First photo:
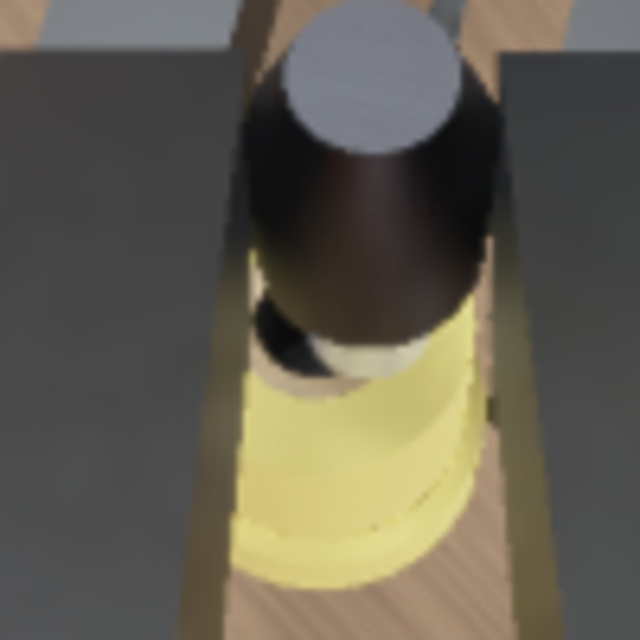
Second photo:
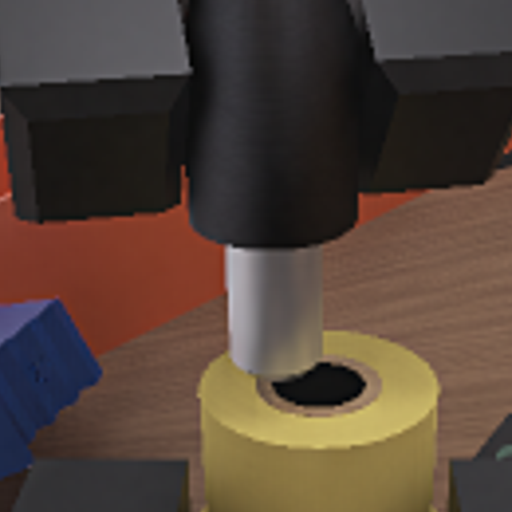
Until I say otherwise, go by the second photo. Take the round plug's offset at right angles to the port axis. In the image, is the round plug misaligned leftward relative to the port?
Yes
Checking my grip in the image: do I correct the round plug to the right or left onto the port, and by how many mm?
Right, 3.7 mm
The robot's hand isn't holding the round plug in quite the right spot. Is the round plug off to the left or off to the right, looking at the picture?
It's off to the left.
